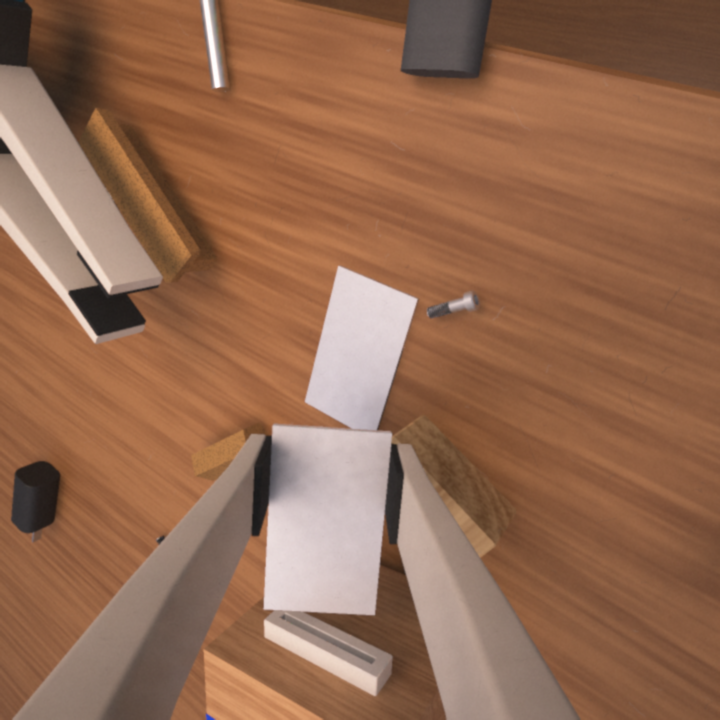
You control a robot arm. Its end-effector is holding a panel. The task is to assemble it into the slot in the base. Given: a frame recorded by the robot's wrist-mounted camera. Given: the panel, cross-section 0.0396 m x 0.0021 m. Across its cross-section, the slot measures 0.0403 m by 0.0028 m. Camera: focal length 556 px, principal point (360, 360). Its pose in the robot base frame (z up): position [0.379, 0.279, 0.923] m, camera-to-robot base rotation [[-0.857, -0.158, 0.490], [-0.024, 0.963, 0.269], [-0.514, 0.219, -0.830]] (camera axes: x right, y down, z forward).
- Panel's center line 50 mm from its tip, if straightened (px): (322, 485)

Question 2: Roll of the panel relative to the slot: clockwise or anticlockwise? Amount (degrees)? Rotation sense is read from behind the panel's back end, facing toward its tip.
Anticlockwise, 32 degrees
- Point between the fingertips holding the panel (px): (329, 471)

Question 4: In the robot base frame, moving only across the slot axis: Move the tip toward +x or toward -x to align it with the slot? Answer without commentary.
-x

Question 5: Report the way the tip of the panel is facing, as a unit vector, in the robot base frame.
[0.01, 1.00, 0.09]

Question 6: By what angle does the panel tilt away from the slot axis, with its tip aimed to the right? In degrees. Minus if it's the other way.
-3

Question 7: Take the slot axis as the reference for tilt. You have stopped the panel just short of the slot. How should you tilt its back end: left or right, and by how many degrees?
Left, 3°
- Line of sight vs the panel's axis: 54 degrees

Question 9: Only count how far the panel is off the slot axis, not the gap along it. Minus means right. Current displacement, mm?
2.6 mm
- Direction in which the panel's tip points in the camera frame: [-0.08, 0.98, 0.20]
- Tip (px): (319, 610)
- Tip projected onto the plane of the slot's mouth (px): (318, 640)
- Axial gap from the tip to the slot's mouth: 12.8 mm
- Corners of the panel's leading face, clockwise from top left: (264, 605), (374, 611), (374, 615), (263, 609)

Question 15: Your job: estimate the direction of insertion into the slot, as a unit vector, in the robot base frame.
[0.02, 1.00, 0.00]

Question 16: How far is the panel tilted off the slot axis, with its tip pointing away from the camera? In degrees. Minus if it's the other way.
-4
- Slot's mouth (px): (326, 636)

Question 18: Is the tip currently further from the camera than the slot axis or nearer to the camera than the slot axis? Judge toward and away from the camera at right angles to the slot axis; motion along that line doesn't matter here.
Nearer

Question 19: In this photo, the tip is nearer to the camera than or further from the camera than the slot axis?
Nearer

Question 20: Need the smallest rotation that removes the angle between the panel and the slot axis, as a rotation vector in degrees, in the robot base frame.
[-5, 0, 0]
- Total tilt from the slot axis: 5 degrees
